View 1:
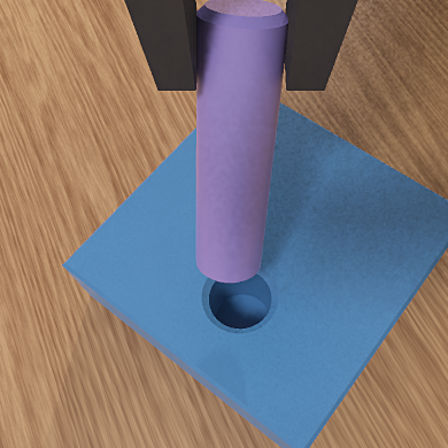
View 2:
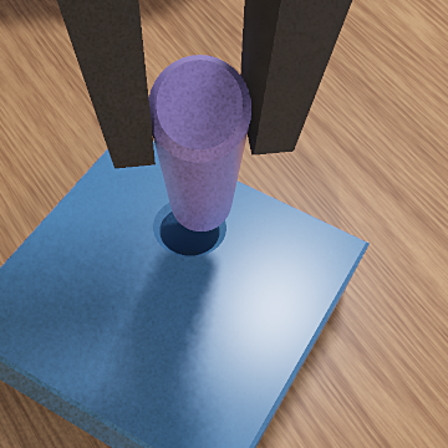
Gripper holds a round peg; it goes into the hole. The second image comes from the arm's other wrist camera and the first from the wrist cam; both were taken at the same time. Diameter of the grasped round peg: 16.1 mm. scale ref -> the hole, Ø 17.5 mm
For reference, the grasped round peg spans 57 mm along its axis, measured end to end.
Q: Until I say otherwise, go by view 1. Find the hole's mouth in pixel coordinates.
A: (240,296)
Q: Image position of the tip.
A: (228,265)
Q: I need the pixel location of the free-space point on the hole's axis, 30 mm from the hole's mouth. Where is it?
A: (235,249)
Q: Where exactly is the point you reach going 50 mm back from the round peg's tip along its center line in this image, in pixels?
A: (241,52)
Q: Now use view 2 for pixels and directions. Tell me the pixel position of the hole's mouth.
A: (189,226)
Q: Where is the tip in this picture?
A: (201,201)
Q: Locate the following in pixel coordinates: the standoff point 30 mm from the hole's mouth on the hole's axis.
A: (191,143)
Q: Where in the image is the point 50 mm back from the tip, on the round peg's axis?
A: (199,124)
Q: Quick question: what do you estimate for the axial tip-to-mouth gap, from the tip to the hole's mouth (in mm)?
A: 13.8 mm
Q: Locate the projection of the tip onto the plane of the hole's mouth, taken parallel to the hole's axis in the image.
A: (199,235)
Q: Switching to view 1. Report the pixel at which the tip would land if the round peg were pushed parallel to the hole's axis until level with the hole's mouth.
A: (231,285)
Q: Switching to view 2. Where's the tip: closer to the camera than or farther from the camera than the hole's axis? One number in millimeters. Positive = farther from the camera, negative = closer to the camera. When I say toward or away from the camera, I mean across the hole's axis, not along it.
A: -2.8
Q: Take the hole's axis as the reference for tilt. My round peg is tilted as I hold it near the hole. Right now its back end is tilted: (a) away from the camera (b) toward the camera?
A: b
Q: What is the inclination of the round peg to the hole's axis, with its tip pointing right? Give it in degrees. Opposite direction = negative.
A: 1
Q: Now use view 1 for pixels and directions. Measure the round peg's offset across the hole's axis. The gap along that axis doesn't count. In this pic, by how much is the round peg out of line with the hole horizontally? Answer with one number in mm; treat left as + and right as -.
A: +2.1 mm
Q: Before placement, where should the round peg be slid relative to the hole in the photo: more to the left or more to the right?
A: It should be slid more to the right.
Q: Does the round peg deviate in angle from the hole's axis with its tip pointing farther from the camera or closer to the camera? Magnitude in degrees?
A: Closer, 26°
